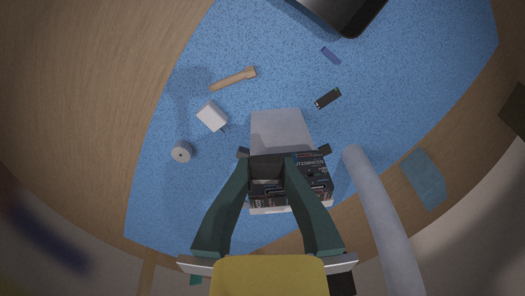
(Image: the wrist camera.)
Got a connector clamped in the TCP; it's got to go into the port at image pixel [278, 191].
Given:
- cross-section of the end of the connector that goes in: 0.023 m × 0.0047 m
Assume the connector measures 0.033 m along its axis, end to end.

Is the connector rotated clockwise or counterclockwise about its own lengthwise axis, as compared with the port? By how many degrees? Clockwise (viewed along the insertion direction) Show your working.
Across its leading end, its midline runs from [253, 181] to [278, 181]
Matched to the port, that would run from [253, 182] to [278, 181]
So it's rolled about 2° clockwise
=> Clockwise, 2°

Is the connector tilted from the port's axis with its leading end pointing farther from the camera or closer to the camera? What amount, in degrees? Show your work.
If it were straight, the connector would be seen about 41° from end-on
It's seen about 30° from end-on
Its tail end leans 41 - 30 = 11° closer to the camera, so its leading end points farther from the camera
=> Farther, 11°

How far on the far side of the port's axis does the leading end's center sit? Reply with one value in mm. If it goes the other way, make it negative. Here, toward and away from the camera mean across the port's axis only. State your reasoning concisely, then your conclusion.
Leading end at [265, 181], port at [278, 191]
Gap along the axis ≈ 6.8 mm
Pushed straight in, it lands at [266, 186]
Its miss has a component of 5.4 px farther from the camera
Scale that way ≈ 0.86 px/mm
Offset = 5.4 / 0.86 = 6.3 mm
=> 6.3

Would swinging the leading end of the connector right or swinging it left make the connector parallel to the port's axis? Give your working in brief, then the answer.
Leading end at [265, 181]
30 mm back along its center line: [266, 161]
If it were straight, that would be at [262, 156]
The difference has a component of 3.1 px right
At about 1.29 px/mm, that's 3.1 / 1.29 = 2.4 mm
Its tail end leans asin(2.4 / 30) = 5° that way, so its leading end points left
=> Right
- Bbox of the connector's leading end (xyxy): [253, 179, 278, 184]
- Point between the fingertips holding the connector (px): [266, 168]
